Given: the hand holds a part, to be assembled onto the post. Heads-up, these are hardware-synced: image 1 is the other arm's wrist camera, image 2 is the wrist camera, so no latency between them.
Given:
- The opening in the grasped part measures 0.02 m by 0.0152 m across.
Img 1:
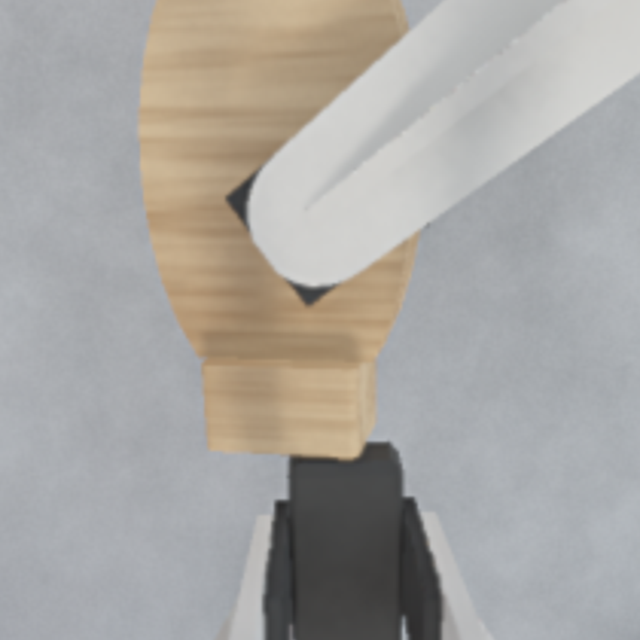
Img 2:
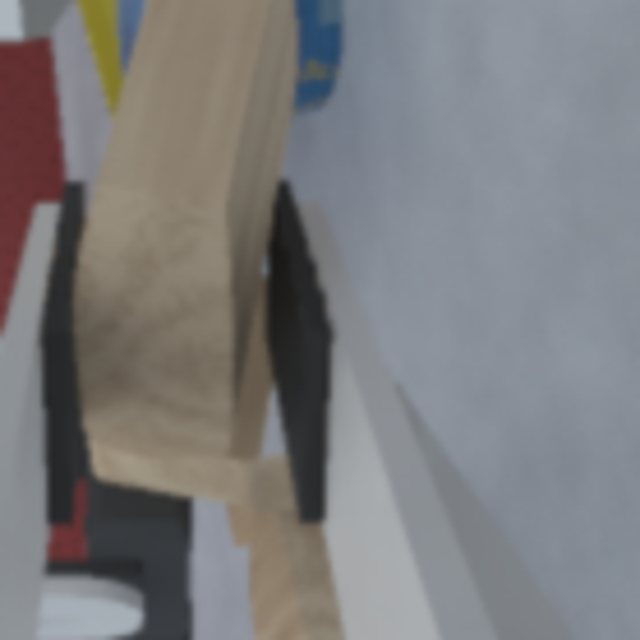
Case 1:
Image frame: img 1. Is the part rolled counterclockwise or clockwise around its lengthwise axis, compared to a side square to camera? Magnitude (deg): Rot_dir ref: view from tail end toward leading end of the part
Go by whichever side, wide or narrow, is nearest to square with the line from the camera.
clockwise, 14 degrees
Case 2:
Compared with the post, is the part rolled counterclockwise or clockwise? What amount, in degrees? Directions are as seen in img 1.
clockwise, 12 degrees
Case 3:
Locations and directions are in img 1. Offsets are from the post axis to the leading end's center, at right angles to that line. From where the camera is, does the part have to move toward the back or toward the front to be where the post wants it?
front
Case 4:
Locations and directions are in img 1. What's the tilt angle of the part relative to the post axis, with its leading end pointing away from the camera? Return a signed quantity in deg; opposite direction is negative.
1
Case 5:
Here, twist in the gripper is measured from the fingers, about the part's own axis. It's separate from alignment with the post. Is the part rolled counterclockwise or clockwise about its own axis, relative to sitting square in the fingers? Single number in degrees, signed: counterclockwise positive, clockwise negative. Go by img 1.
-12
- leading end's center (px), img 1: (295, 435)
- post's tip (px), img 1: (344, 451)
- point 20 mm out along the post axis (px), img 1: (343, 330)
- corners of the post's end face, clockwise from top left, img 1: (297, 442), (390, 440), (395, 461), (295, 463)
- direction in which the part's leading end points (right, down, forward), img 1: [0.03, 0.92, 0.40]
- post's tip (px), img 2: (138, 465)
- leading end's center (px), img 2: (190, 402)
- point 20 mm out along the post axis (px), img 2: (136, 398)
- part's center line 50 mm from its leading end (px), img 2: (191, 191)
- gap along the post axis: 0.8 mm
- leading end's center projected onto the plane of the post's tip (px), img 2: (190, 405)
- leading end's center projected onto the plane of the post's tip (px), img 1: (295, 439)
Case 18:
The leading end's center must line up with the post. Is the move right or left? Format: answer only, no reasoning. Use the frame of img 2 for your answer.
left
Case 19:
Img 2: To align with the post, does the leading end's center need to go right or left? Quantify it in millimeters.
left, 6.8 mm
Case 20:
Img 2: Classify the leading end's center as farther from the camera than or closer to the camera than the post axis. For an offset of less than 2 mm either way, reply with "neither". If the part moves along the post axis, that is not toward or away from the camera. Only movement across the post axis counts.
farther
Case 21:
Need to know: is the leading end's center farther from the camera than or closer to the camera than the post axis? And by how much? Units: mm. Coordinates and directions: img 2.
farther, 8.5 mm
